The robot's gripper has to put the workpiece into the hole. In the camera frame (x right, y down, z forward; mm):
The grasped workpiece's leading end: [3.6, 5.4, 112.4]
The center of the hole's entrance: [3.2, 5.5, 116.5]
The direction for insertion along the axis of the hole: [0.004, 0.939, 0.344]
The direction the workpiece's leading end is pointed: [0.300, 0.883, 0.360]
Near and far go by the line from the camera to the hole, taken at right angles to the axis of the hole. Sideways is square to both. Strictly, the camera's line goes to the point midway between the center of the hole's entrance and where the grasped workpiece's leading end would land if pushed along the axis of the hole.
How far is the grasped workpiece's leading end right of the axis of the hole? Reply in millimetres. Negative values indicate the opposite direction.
0.5

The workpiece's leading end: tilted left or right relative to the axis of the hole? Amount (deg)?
right, 17.2 degrees

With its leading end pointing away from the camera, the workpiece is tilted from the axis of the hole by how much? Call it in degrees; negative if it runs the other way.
2.6

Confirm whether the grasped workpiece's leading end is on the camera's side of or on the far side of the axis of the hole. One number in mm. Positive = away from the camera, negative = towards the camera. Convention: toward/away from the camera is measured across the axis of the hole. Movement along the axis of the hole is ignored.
-3.8
